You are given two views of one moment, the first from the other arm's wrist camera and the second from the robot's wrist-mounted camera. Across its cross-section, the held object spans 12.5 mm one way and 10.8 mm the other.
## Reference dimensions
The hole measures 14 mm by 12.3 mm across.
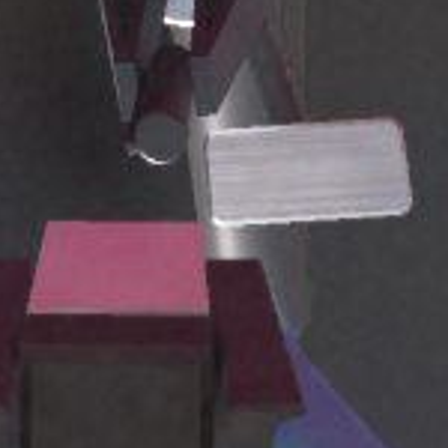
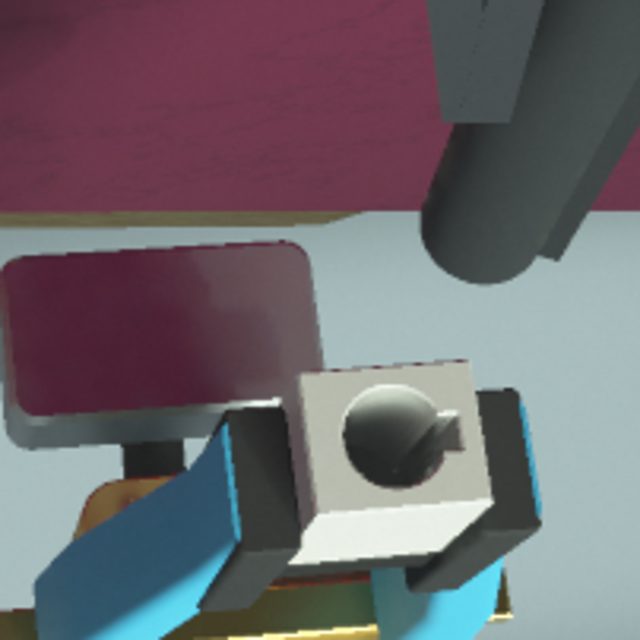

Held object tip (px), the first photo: [160, 138]
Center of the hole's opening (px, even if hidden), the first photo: [123, 284]
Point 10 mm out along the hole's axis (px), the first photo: [124, 256]
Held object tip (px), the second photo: [479, 230]
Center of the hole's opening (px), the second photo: [394, 436]
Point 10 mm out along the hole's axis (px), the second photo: [412, 413]
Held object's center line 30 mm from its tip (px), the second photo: [553, 72]
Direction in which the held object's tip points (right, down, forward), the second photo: [-0.04, 0.30, 0.95]
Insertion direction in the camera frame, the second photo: [-0.10, 0.28, 0.95]
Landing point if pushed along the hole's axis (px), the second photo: [342, 428]
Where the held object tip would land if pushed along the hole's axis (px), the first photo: [166, 273]

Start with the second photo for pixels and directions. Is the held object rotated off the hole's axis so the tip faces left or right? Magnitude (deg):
Right, 3.9°

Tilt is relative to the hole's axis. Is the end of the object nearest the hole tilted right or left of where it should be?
right

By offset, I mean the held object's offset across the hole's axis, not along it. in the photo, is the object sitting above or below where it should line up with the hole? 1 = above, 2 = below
1

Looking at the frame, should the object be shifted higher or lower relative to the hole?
Lower

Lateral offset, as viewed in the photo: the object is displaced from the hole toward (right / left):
Left

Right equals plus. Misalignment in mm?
-6 mm

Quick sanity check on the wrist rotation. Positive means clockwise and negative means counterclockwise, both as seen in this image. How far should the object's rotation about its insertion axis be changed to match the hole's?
-21.1°

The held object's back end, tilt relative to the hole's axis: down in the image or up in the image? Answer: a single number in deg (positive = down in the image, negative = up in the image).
-1.3
